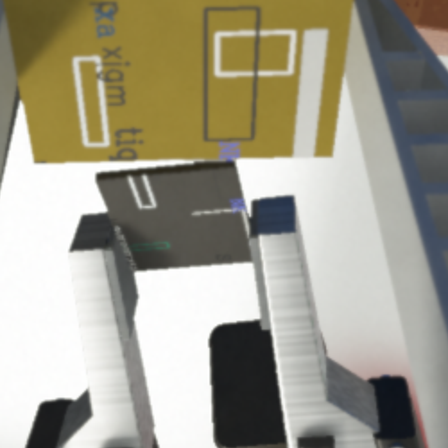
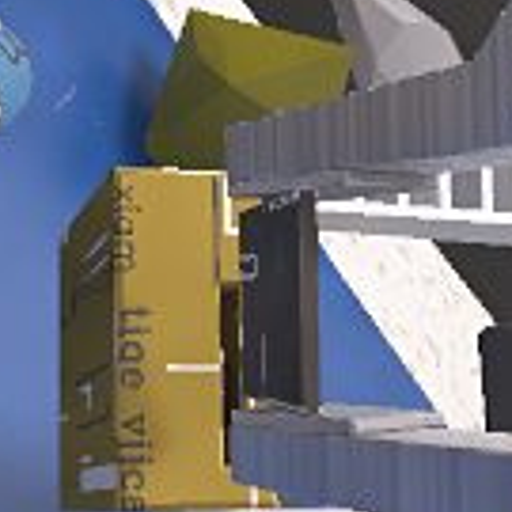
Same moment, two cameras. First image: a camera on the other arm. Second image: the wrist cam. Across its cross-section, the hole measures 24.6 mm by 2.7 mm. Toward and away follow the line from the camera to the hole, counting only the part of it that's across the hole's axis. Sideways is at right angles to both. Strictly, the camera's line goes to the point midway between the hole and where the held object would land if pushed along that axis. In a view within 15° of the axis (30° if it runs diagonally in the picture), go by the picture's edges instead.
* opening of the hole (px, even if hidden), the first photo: [215, 134]
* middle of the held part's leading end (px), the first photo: [164, 169]
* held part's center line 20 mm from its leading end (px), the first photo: [184, 230]
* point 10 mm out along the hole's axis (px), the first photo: [215, 174]
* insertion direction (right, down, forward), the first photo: [-0.01, -0.71, -0.71]
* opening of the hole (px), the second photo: [232, 374]
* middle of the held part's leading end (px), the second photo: [248, 303]
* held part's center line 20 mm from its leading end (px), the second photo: [283, 302]
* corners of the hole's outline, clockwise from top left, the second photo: [220, 285], [239, 285], [244, 466], [225, 466]
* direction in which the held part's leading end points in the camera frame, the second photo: [-0.12, 0.05, 0.99]
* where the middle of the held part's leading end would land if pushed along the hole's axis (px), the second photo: [230, 312]
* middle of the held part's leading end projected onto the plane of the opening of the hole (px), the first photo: [162, 135]

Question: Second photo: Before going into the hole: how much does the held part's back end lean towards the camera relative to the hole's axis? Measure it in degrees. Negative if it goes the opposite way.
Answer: 8.2

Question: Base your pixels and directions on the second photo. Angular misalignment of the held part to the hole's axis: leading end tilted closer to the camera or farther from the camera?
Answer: farther

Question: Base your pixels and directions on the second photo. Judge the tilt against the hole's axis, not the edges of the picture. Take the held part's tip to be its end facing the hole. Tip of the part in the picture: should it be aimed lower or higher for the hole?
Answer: lower

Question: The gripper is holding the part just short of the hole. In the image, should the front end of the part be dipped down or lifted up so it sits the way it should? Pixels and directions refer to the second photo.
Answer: down

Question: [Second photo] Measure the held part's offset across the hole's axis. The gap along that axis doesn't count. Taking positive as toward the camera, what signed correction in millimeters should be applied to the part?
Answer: +3.5 mm

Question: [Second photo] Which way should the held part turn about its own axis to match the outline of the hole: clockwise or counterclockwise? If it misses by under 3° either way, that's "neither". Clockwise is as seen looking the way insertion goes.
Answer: neither

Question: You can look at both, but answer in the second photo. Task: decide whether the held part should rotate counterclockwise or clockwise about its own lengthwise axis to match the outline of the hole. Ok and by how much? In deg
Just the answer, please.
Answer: 1.7° clockwise
